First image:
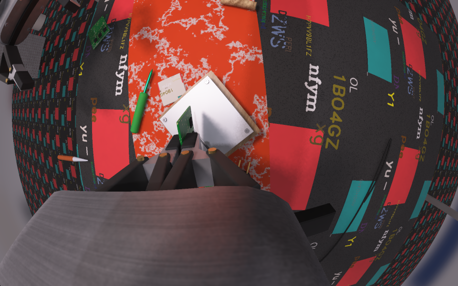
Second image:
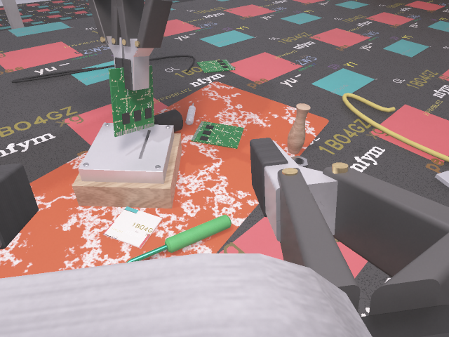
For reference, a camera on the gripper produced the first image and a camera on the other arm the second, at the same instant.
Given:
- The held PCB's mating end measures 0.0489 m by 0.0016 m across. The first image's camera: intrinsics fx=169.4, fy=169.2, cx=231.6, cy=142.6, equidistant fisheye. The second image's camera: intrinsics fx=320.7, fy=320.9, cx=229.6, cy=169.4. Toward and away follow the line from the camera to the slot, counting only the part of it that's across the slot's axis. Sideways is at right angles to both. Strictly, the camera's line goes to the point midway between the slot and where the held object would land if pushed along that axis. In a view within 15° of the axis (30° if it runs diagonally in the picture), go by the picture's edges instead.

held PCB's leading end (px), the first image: [193, 129]
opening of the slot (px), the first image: [196, 134]
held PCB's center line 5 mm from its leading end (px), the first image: [192, 130]
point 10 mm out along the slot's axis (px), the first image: [194, 135]
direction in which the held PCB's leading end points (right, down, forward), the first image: [-0.10, -0.39, 0.92]
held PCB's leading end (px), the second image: [135, 131]
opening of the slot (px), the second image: [144, 143]
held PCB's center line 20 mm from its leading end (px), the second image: [134, 110]
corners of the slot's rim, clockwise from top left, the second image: [148, 130], [150, 130], [141, 158], [138, 158]
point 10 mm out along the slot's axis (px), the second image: [143, 135]
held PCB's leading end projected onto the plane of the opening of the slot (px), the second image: [138, 146]
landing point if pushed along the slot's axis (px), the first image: [197, 127]

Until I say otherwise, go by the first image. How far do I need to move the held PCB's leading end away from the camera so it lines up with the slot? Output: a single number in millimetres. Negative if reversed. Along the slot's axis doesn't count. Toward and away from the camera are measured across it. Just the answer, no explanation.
+4.2

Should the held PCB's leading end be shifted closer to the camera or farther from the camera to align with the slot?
farther

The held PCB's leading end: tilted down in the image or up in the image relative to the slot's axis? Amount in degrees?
15° up

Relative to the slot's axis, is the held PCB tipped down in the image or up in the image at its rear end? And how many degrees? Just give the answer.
15° down

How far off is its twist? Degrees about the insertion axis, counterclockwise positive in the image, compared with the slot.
-34

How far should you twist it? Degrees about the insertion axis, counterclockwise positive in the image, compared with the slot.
+34

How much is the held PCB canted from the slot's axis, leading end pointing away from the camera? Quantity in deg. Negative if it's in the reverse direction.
+4

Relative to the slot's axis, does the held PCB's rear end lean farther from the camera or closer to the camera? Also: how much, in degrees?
4° closer

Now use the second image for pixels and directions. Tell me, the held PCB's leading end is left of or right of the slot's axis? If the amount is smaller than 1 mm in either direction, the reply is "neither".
left

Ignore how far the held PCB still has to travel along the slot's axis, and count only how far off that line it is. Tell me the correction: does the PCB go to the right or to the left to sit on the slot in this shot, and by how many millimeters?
To the right, 7.2 millimeters
